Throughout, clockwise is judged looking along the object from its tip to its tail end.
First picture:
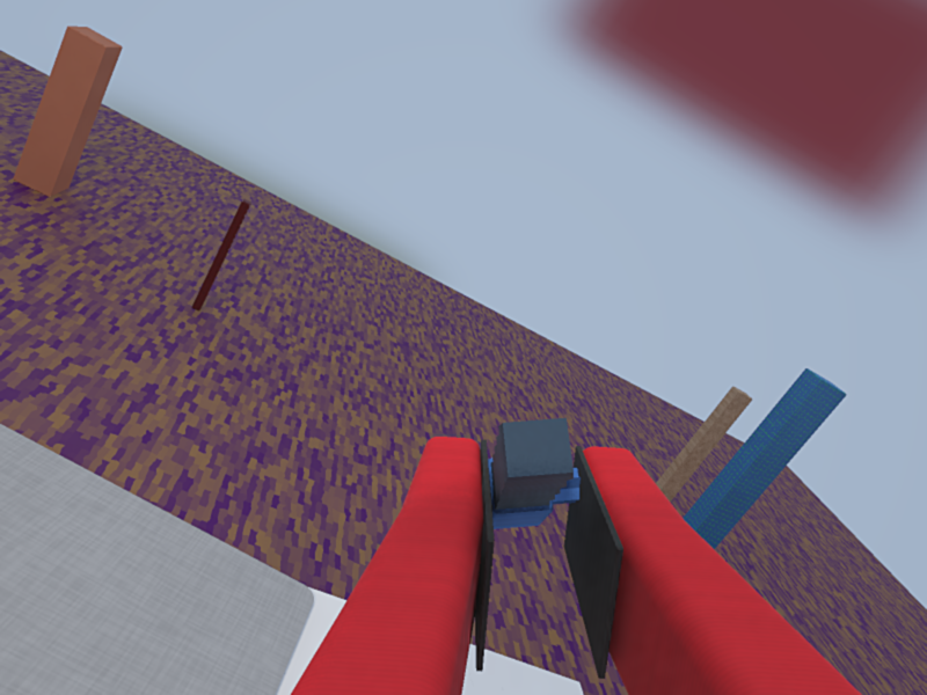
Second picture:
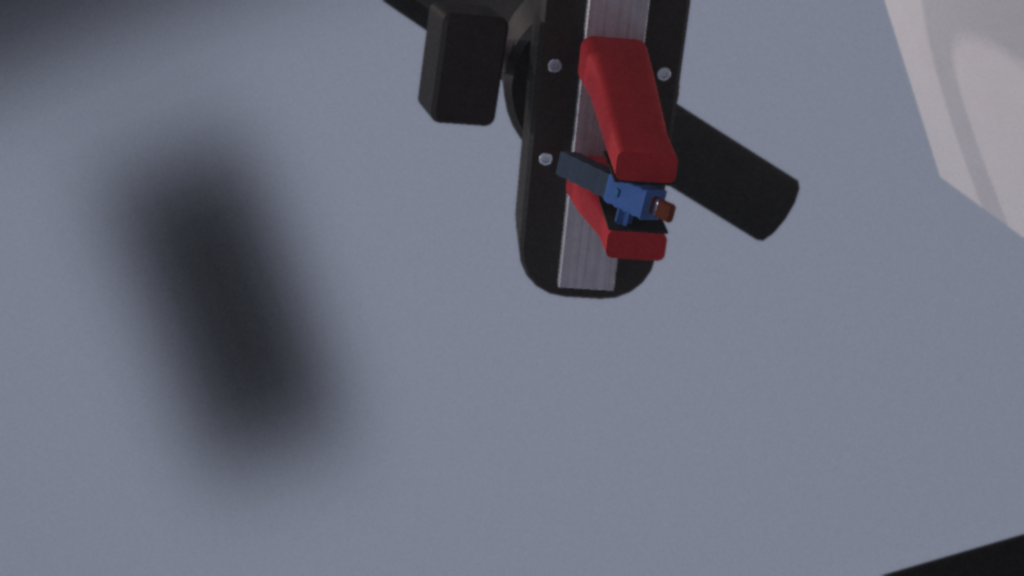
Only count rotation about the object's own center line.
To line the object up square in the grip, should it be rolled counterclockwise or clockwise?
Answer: counterclockwise
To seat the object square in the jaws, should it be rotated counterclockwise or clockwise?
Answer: counterclockwise
